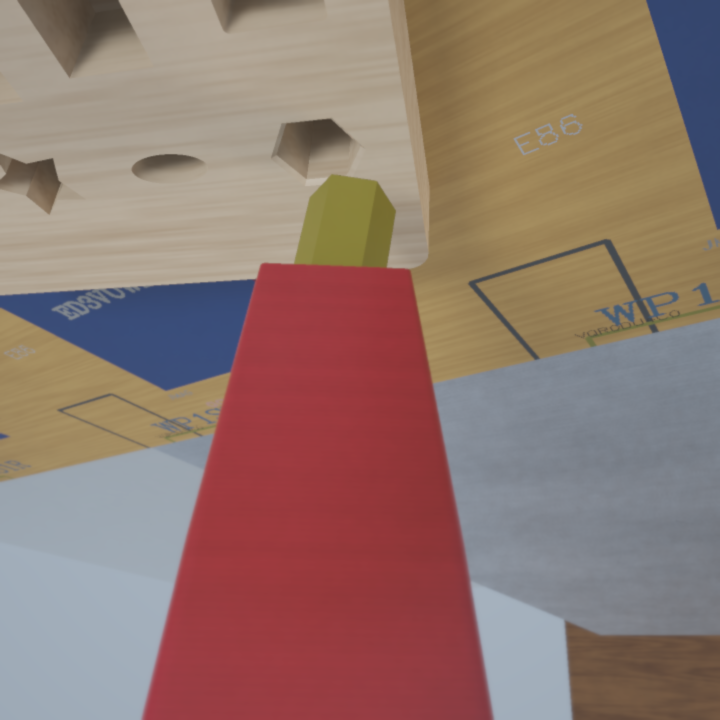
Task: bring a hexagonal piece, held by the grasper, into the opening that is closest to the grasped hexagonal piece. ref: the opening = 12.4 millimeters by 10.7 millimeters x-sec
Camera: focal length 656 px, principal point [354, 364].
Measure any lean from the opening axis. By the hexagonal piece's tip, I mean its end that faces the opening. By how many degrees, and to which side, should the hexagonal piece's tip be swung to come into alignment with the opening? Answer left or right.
5 degrees, left
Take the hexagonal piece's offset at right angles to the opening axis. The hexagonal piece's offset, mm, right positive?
6 mm
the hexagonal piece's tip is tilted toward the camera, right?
yes
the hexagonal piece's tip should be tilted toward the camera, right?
no
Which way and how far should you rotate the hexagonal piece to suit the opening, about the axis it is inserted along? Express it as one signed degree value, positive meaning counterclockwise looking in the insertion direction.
+14°
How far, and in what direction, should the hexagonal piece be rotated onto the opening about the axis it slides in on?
14 degrees counterclockwise
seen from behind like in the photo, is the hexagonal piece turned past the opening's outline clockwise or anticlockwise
clockwise
